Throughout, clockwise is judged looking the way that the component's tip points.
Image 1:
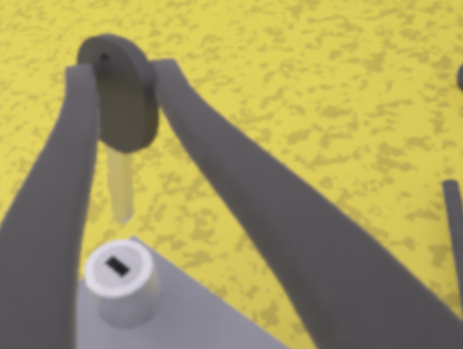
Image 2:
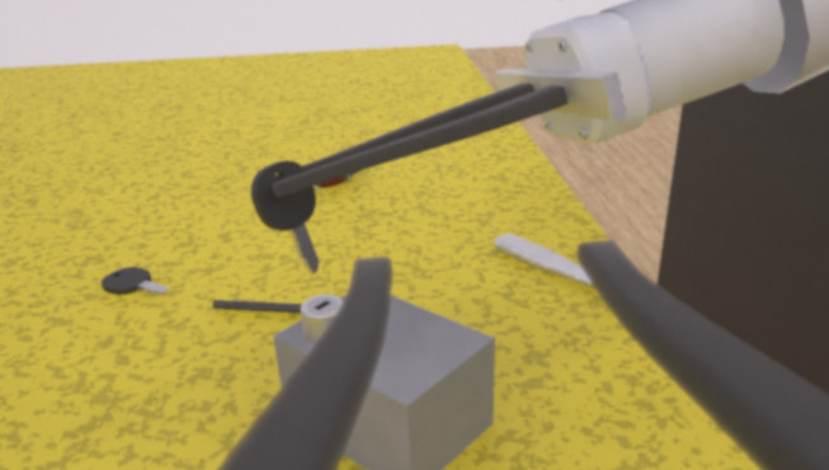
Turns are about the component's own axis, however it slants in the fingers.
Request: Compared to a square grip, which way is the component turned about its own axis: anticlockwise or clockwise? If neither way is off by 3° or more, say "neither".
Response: Anticlockwise

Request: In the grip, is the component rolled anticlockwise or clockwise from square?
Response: Anticlockwise
